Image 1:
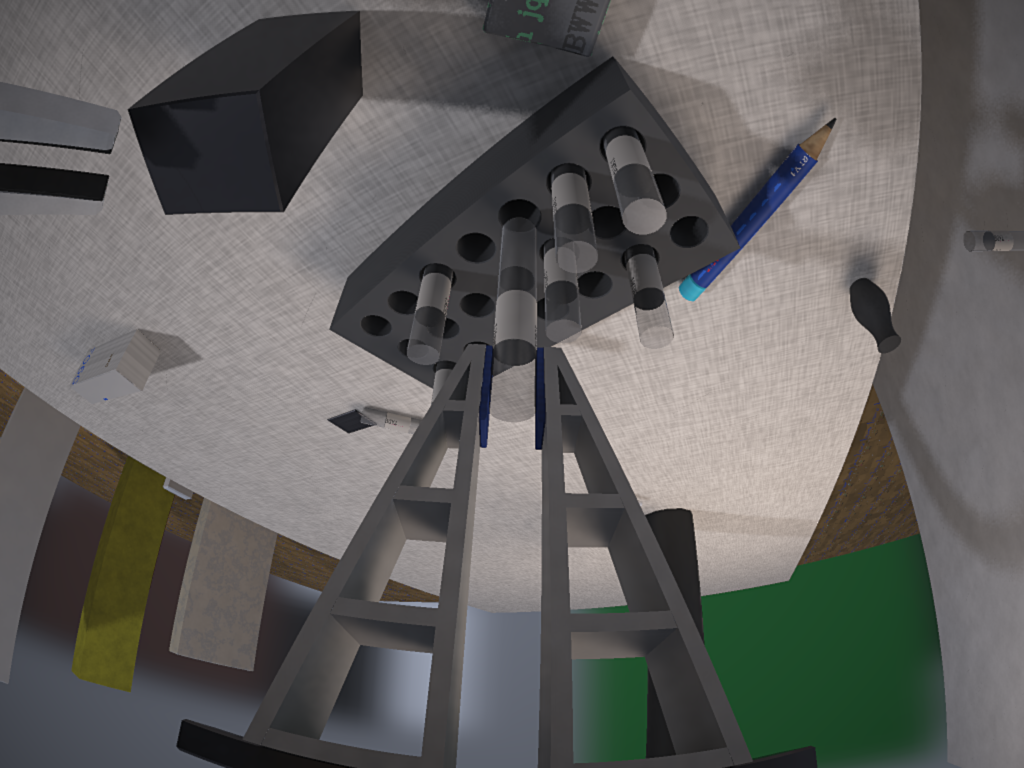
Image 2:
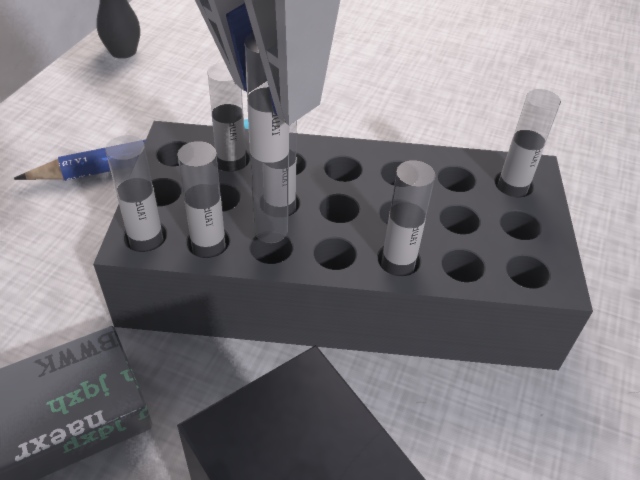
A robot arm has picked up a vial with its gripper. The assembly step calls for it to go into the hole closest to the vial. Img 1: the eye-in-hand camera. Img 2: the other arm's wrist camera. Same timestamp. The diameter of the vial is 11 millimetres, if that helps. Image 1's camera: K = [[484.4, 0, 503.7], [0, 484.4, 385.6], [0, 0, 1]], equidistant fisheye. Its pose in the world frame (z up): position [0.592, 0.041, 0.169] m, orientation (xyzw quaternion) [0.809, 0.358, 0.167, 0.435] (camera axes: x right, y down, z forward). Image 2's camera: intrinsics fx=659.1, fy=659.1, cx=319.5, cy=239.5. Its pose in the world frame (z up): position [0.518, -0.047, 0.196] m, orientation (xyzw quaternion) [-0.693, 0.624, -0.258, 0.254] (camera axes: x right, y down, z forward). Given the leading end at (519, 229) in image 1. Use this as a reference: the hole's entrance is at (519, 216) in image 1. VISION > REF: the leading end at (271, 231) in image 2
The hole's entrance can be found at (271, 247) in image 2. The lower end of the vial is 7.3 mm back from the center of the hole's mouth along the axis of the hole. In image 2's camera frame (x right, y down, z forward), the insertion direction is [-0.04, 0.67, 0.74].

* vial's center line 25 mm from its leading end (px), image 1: (517, 282)
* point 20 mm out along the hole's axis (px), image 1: (518, 254)
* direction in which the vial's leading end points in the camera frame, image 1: [0.04, -0.82, 0.57]
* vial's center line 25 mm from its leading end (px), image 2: (269, 173)
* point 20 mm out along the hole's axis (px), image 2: (270, 203)
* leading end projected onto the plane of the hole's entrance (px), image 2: (271, 247)
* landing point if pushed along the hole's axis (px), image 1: (519, 216)

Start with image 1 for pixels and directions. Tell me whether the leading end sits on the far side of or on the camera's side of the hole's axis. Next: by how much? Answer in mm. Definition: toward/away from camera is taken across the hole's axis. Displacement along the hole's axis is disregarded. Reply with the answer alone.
0.0 mm
